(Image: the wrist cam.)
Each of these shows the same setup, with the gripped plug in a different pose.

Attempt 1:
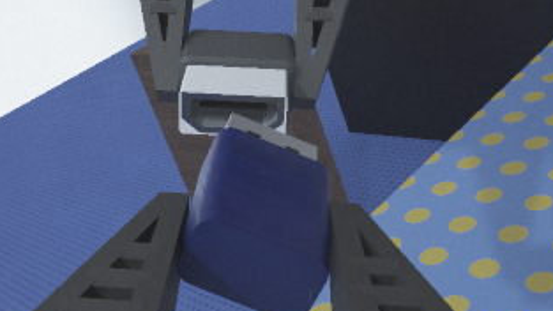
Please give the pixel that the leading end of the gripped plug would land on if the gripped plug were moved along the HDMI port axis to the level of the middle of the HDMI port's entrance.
(269, 116)

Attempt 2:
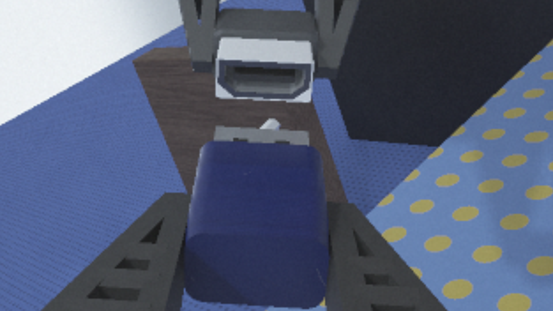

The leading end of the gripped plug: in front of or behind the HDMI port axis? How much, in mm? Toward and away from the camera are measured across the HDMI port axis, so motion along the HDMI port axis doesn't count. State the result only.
0.0 mm

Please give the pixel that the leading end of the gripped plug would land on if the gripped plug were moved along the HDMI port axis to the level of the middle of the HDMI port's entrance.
(263, 80)

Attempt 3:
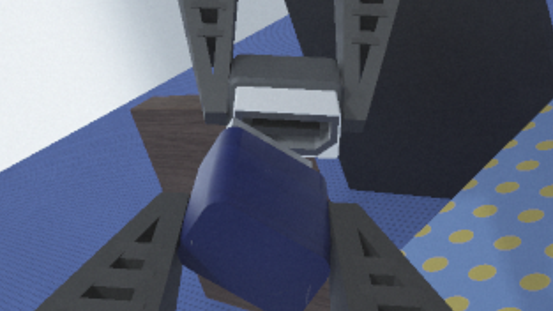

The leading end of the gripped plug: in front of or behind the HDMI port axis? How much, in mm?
In front, 0.4 mm

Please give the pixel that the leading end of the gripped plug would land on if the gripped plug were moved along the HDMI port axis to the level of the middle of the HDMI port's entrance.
(266, 131)

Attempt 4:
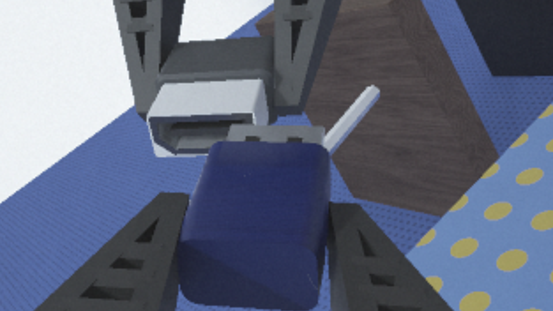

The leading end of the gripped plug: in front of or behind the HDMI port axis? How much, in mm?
In front, 4.4 mm

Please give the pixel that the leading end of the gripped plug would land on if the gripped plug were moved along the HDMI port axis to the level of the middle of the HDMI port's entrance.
(278, 133)

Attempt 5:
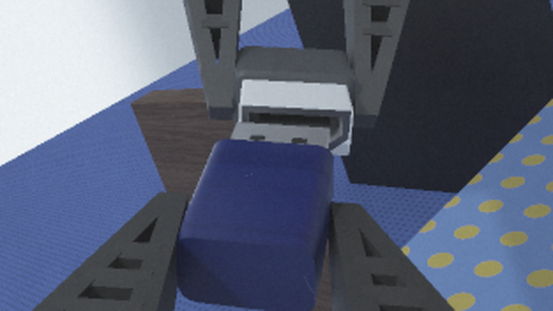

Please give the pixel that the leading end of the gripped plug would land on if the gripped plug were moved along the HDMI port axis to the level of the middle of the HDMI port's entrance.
(282, 129)

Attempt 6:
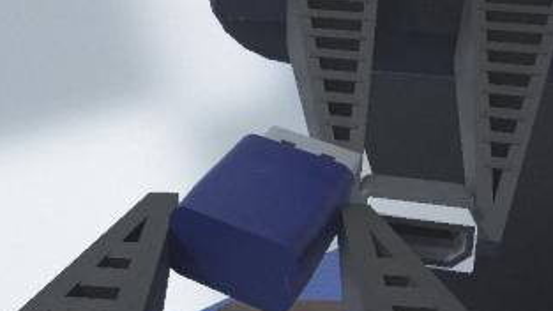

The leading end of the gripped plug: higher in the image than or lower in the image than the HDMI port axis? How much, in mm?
Higher, 16.0 mm

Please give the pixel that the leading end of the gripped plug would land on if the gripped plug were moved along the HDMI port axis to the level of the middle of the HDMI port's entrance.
(319, 140)

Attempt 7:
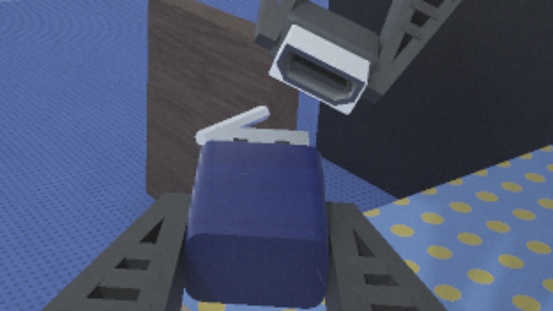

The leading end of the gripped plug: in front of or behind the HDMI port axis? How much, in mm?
In front, 0.8 mm

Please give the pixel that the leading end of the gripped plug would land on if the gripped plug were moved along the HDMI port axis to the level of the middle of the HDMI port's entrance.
(290, 65)
